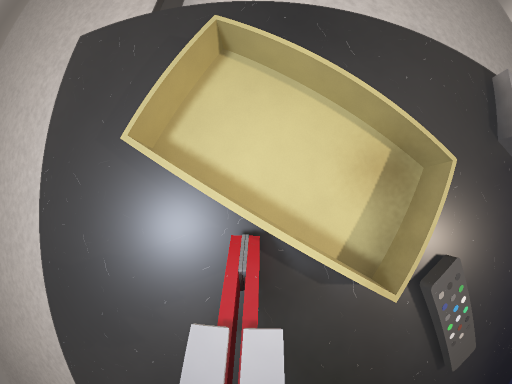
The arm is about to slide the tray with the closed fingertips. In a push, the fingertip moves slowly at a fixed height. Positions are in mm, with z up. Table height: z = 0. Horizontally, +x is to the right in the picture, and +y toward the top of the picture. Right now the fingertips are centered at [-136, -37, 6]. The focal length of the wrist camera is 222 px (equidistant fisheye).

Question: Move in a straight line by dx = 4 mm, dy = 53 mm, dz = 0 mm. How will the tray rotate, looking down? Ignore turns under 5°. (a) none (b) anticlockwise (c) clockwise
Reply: c

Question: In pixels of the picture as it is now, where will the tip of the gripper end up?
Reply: [252, 164]

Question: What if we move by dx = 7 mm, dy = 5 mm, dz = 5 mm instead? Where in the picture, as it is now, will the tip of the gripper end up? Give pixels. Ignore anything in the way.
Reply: [256, 238]
